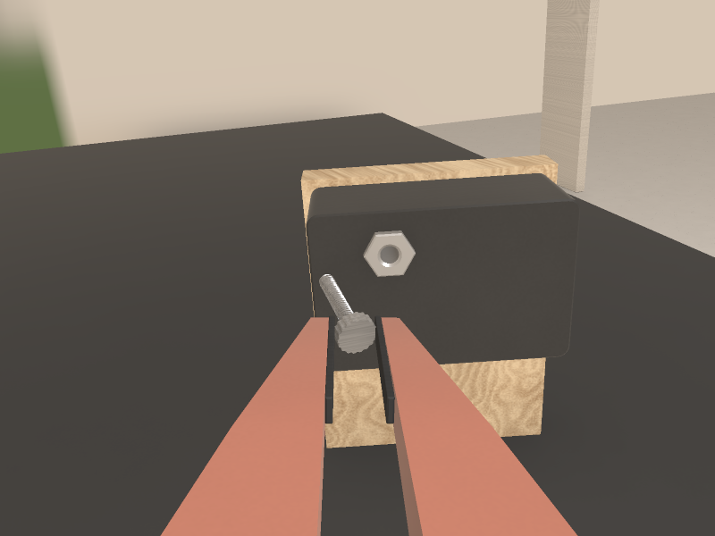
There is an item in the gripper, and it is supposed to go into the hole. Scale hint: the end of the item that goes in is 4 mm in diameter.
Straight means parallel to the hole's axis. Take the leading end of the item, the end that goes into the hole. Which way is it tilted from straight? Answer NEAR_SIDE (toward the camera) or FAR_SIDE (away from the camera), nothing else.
NEAR_SIDE
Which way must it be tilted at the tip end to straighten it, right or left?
right
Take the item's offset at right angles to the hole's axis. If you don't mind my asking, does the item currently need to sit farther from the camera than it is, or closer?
closer
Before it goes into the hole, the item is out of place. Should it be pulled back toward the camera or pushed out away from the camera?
Pulled back
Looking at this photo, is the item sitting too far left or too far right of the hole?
It's sitting too far left.
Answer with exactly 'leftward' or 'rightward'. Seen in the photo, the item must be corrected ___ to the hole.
rightward
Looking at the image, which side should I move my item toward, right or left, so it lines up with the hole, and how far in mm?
Right, 16.7 mm
